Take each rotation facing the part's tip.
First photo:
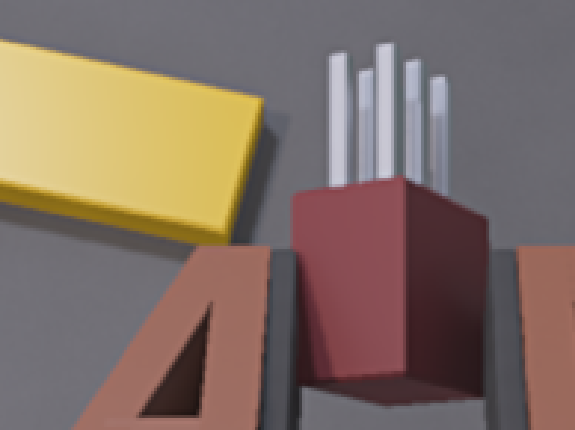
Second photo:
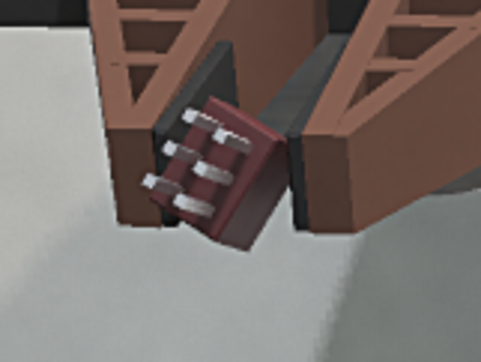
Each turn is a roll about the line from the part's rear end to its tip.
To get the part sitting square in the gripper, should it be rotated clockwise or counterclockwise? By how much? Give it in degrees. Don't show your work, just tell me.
30° counterclockwise
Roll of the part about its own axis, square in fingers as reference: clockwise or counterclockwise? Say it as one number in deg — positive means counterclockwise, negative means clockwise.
-30
